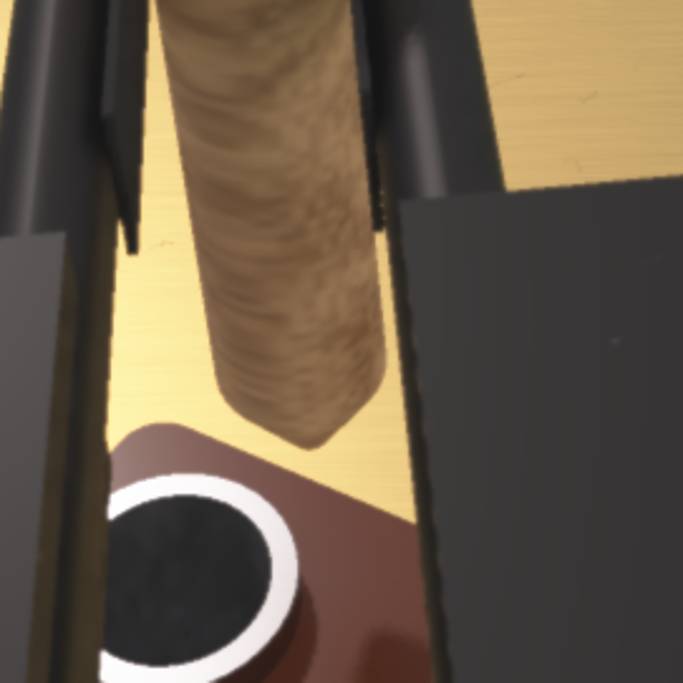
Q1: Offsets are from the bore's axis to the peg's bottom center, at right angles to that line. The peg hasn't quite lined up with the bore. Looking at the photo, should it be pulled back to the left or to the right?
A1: It should be pulled back to the left.
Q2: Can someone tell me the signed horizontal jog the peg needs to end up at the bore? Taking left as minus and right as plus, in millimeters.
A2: -17.5 mm
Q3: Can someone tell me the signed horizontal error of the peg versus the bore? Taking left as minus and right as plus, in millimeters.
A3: +17.5 mm
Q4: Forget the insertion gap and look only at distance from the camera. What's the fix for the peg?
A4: Move it toward the camera.
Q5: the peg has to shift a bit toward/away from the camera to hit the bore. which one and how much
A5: toward, 5.2 mm
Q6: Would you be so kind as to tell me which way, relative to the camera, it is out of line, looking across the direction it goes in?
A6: Away from the camera
